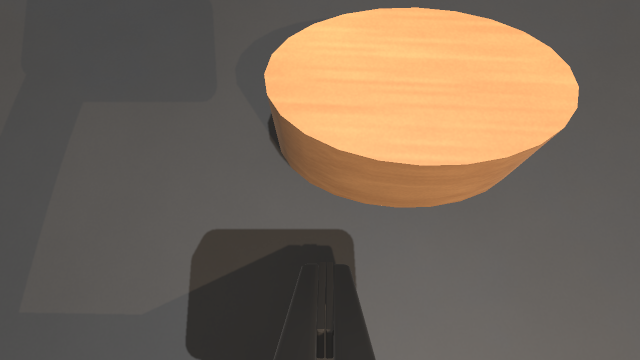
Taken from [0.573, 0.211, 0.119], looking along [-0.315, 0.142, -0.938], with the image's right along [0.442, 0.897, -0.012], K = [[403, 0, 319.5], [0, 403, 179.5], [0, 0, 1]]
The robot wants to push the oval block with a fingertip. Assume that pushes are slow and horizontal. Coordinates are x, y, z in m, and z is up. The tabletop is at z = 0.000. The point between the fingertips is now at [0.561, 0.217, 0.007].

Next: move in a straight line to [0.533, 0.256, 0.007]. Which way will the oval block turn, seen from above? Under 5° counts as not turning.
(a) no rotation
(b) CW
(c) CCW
a
